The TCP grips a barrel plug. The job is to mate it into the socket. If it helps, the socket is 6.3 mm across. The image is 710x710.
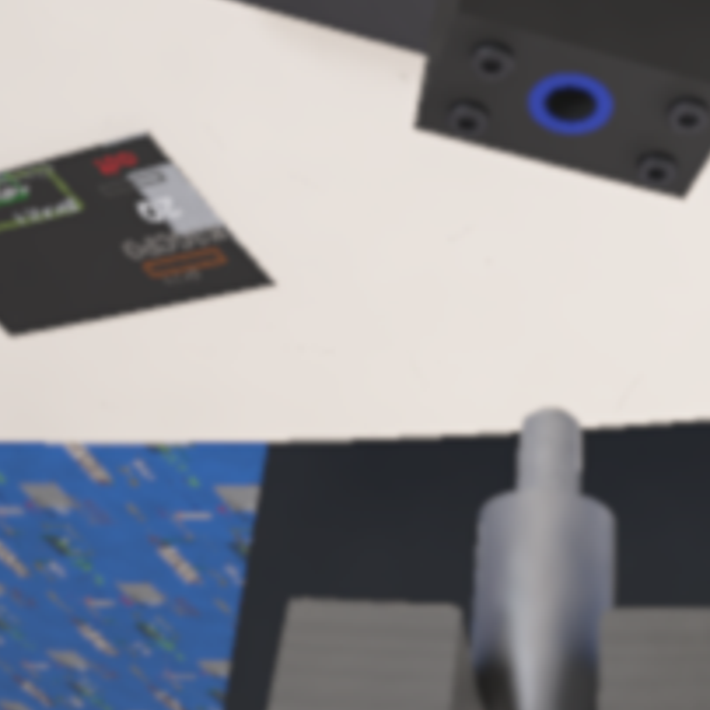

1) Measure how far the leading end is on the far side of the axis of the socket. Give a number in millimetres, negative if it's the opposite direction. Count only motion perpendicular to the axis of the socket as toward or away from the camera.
-0.3
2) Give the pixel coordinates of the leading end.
(551, 417)
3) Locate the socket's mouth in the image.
(570, 104)
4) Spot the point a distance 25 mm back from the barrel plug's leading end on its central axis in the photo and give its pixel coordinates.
(541, 666)
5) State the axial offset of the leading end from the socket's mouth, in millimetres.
41.5 mm
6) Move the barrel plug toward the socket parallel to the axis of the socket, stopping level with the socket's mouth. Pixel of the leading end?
(570, 102)
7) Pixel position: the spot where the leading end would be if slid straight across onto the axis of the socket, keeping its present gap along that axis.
(552, 419)
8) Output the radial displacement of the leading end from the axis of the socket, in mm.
0.3 mm
